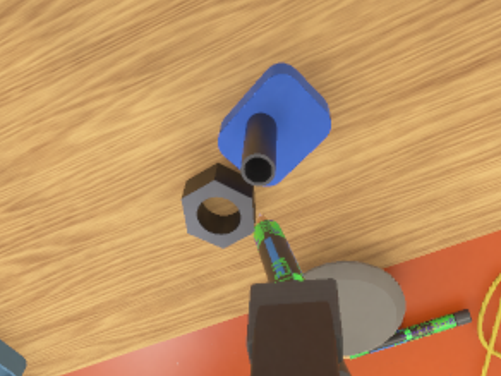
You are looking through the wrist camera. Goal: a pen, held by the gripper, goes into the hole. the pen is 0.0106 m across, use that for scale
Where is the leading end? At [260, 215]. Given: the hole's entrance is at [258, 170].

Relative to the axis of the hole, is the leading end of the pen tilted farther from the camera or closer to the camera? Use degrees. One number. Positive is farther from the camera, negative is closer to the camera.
14
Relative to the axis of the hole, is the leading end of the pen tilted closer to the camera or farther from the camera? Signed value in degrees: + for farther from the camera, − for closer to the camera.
14
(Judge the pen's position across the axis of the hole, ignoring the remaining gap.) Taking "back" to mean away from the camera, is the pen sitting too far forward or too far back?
too far back
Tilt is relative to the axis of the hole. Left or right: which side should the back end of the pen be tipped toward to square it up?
Left
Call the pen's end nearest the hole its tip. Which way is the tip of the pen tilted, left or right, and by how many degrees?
Left, 9 degrees
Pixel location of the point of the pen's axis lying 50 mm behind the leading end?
[281, 266]
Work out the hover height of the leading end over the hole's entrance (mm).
31.6 mm
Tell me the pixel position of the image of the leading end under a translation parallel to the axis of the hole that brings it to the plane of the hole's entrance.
[262, 175]
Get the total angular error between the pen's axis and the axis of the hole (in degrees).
17 degrees
